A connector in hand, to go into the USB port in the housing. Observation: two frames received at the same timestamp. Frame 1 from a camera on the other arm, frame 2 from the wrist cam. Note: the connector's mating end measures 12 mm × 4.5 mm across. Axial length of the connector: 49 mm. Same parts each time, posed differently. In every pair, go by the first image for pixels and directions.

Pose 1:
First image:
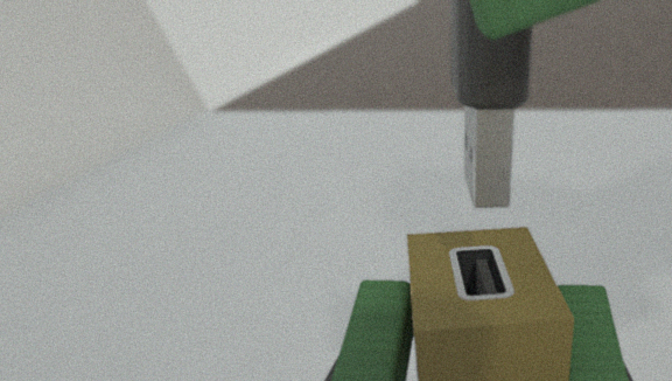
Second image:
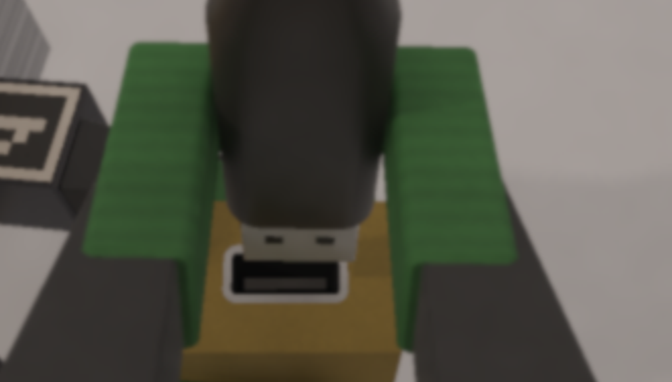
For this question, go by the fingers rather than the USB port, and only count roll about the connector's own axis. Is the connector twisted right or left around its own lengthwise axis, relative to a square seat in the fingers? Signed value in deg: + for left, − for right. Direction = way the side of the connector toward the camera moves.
0

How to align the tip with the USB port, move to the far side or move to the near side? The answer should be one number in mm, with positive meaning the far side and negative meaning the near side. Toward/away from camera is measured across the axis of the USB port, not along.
-1.7

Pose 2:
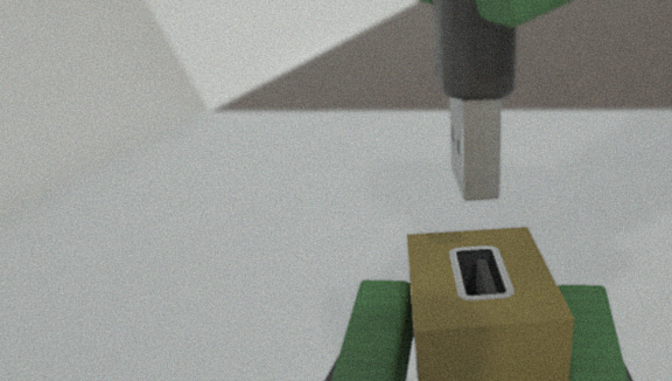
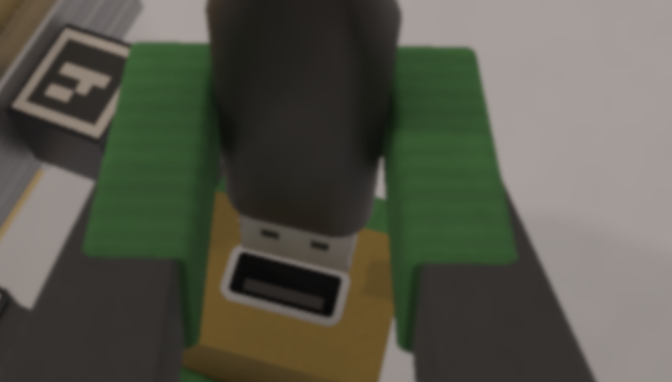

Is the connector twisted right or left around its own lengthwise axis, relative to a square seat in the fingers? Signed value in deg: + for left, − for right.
+13

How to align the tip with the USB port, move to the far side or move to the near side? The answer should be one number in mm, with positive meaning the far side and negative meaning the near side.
-1.4
